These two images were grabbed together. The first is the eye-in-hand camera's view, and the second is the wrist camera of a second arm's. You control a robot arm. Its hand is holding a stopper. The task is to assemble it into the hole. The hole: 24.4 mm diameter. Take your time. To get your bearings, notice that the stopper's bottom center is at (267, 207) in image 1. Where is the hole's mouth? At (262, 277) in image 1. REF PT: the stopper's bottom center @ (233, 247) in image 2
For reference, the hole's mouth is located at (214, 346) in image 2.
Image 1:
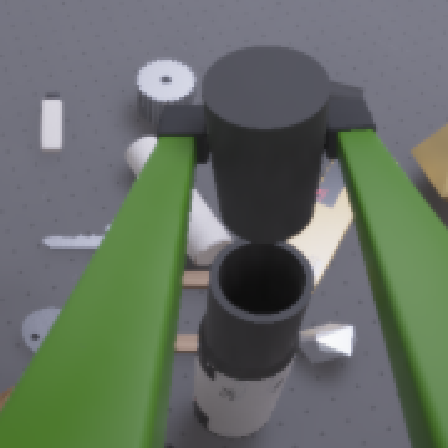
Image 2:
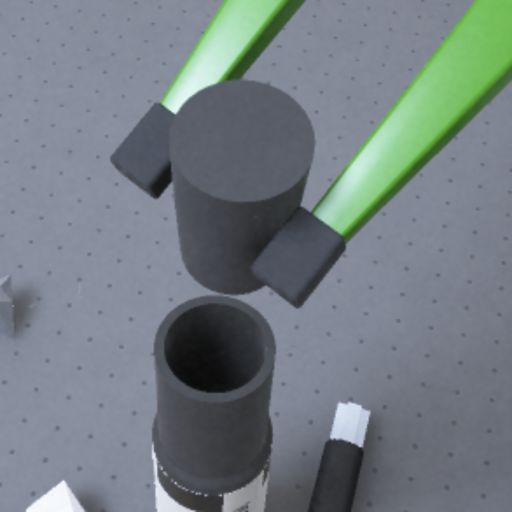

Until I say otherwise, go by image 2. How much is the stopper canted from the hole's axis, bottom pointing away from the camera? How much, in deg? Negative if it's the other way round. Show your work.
If it were straight, the stopper would be seen about 36° from end-on
It's seen about 28° from end-on
Its top leans 36 - 28 = 8° nearer to the camera, so its bottom points further from the camera
Answer: 8
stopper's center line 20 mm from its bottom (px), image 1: (266, 152)
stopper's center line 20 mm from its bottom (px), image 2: (237, 198)
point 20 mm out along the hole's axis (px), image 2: (216, 301)
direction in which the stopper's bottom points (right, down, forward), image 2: [-0.01, 0.52, 0.85]
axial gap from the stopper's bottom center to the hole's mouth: 41.3 mm
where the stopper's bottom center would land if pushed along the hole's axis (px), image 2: (228, 348)
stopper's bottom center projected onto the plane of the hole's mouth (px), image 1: (252, 282)
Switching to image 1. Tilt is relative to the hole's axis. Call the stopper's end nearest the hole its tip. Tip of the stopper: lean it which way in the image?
Left
